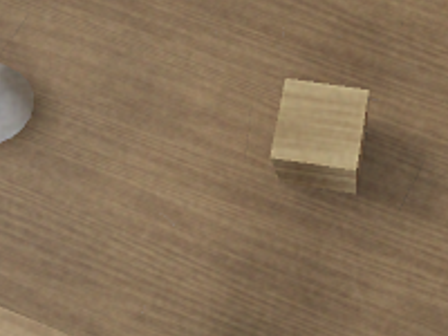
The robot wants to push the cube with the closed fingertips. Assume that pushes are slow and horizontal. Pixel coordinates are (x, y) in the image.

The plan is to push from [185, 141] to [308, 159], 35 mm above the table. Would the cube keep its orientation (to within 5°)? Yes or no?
No
